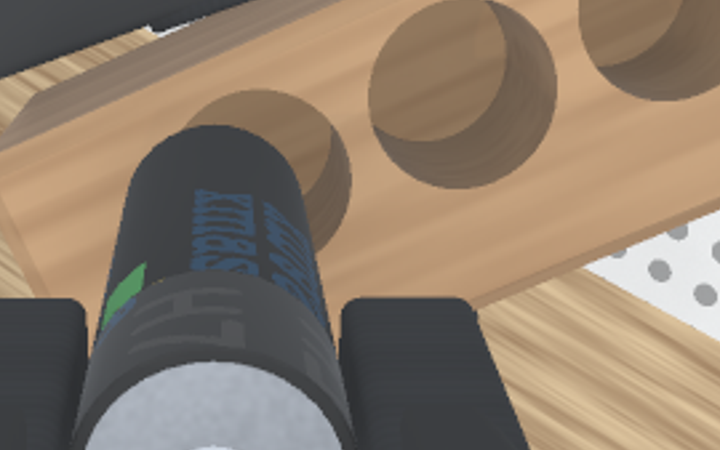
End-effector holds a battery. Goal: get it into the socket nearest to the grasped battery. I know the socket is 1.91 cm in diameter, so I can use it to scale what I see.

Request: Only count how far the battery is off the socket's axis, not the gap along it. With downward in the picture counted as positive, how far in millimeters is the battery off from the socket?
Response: +2.8 mm
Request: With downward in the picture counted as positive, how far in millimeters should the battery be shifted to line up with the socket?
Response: -2.8 mm
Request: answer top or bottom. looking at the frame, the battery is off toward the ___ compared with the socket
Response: bottom
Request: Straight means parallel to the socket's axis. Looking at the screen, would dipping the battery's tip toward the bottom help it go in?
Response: Yes
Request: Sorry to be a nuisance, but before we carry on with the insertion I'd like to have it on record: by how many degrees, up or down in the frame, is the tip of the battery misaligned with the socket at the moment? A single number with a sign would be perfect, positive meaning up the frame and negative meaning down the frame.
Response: +2°
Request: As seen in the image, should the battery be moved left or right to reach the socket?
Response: Right
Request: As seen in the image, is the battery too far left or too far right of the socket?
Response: Too far left
